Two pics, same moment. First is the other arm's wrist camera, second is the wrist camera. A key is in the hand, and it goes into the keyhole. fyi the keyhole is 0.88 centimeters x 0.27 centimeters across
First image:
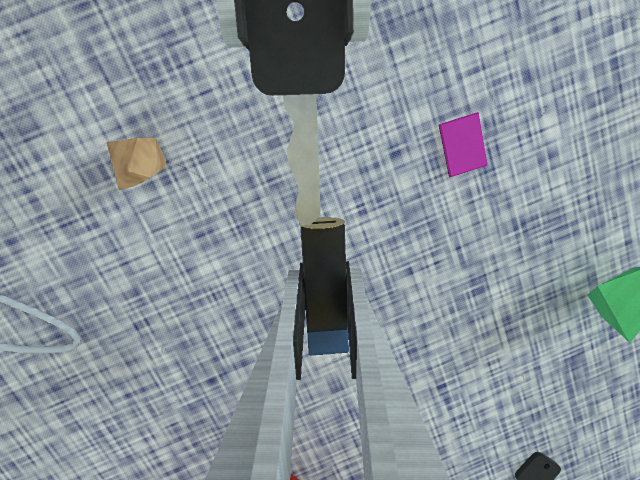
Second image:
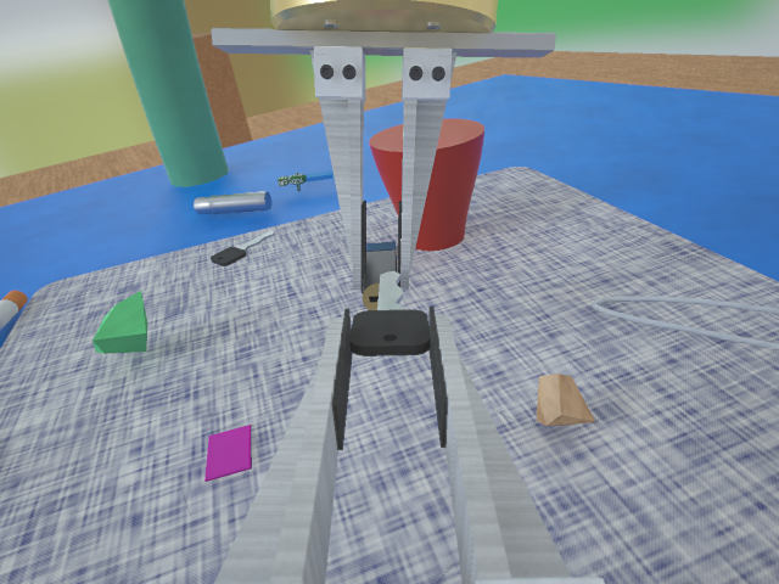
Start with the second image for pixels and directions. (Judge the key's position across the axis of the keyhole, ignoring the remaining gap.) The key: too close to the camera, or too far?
Too close

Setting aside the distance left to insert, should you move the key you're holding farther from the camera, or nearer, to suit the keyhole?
Farther

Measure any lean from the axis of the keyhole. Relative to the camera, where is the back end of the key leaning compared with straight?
Toward the camera

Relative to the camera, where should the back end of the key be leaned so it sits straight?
Away from the camera

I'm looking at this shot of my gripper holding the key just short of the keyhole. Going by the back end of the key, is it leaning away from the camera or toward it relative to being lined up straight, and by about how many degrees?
Toward the camera, 7°

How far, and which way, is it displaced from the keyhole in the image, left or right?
4.1 mm right

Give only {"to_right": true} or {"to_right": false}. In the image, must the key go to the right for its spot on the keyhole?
{"to_right": false}

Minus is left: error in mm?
4.1 mm
